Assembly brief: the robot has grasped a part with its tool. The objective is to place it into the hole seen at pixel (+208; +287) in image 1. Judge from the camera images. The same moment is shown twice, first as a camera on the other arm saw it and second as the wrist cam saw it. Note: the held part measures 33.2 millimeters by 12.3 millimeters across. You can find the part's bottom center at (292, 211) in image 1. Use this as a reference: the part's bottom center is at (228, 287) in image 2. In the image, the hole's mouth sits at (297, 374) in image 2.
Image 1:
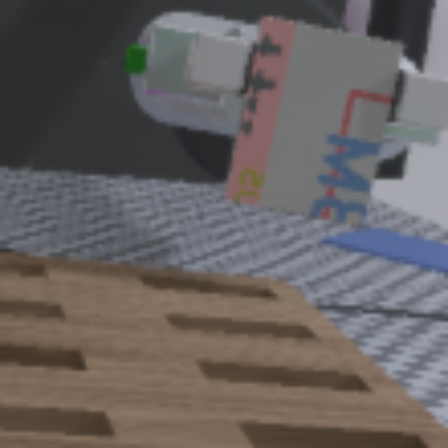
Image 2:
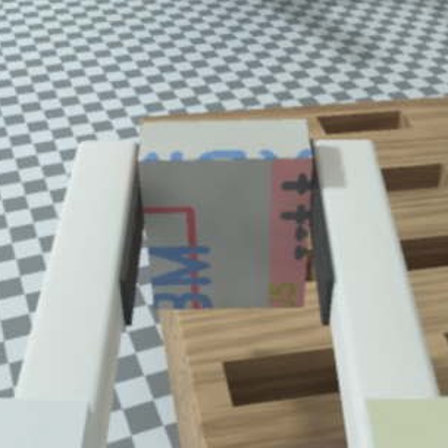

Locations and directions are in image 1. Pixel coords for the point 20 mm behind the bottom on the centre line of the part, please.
(310, 128)

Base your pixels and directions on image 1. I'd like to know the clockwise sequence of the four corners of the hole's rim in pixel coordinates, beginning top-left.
(136, 274), (267, 286), (280, 299), (145, 287)

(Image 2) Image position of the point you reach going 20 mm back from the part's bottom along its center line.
(227, 223)

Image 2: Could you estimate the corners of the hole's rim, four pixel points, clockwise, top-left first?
(221, 361), (356, 344), (375, 387), (232, 407)

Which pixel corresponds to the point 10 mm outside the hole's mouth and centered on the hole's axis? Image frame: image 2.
(301, 343)

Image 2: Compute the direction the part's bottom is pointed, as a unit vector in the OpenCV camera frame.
[0.02, 0.82, 0.57]

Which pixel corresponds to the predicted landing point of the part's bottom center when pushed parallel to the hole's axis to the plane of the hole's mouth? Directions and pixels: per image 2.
(225, 357)

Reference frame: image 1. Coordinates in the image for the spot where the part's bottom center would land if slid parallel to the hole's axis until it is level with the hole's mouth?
(277, 300)

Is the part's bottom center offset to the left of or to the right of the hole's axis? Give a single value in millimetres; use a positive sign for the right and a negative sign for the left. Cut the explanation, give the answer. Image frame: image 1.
17

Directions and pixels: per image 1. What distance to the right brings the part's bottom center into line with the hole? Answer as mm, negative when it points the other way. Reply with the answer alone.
-17

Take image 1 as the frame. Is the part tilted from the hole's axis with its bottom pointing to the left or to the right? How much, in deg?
3 degrees left

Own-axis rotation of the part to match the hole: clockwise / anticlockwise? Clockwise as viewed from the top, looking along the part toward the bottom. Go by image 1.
Anticlockwise

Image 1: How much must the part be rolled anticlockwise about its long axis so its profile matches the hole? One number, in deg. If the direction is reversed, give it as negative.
11

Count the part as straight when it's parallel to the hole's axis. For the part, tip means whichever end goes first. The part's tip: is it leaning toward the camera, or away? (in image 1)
toward

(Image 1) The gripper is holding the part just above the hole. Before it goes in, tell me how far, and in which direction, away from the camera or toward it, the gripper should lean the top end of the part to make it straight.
6 degrees, toward the camera

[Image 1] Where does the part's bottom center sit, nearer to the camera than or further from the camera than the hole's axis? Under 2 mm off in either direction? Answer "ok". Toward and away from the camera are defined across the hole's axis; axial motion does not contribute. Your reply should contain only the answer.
Nearer

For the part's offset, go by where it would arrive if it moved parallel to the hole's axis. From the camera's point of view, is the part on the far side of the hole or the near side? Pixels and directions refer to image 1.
The near side

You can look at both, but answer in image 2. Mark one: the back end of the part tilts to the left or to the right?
left
